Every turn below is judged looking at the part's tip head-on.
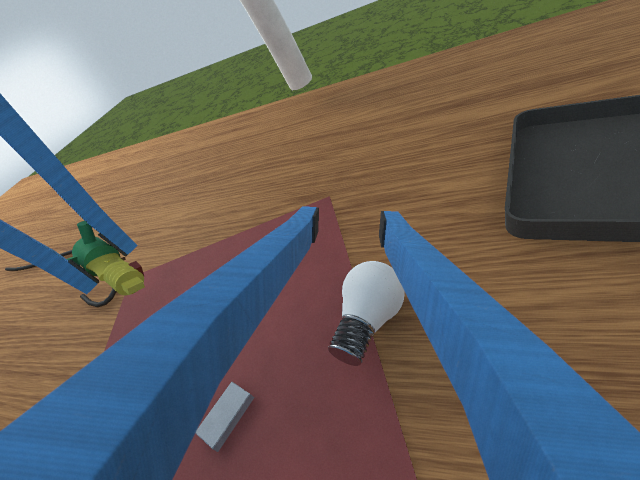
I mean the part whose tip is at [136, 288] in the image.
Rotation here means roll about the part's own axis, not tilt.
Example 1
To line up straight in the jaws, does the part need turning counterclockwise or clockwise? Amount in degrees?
27° counterclockwise

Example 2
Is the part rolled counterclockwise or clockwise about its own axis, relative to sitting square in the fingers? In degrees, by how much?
27° clockwise
